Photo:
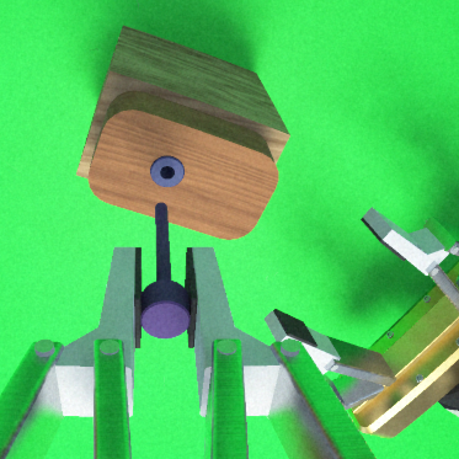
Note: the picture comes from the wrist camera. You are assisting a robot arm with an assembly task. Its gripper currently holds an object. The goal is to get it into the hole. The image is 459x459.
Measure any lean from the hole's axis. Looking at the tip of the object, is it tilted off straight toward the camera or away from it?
Away
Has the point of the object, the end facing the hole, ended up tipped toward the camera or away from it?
Away from it
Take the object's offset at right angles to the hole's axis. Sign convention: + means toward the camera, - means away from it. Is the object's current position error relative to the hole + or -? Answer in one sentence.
The error is -.
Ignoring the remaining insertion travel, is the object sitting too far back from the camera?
Yes.
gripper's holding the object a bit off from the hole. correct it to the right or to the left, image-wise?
to the right
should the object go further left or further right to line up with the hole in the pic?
further right
